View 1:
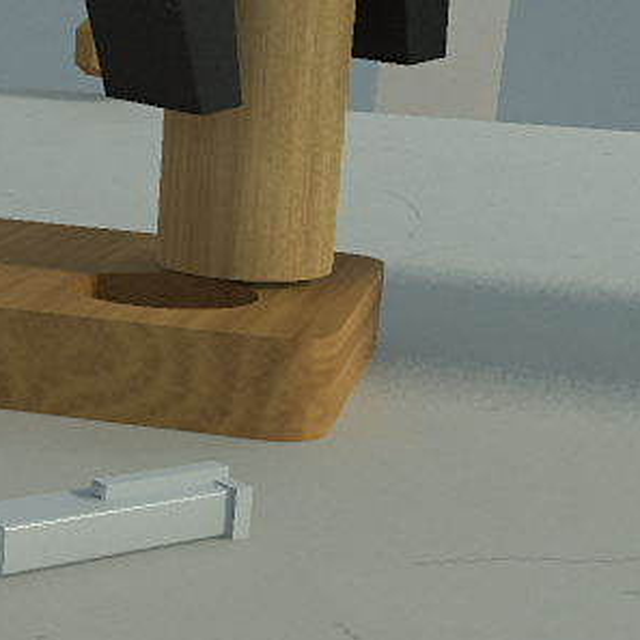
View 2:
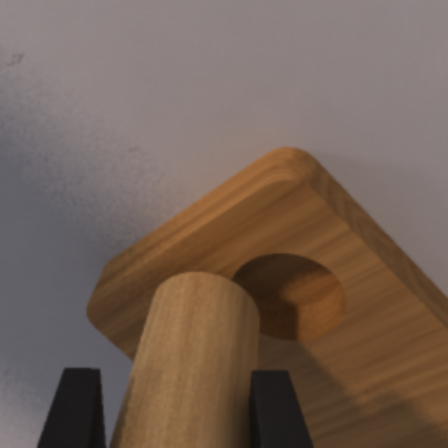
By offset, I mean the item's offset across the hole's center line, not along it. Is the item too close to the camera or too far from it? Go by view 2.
Too far
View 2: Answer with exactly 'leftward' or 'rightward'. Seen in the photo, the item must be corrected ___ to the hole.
rightward
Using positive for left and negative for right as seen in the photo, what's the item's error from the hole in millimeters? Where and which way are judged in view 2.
+16.1 mm
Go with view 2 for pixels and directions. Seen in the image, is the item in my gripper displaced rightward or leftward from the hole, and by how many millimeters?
Leftward, 16.1 mm
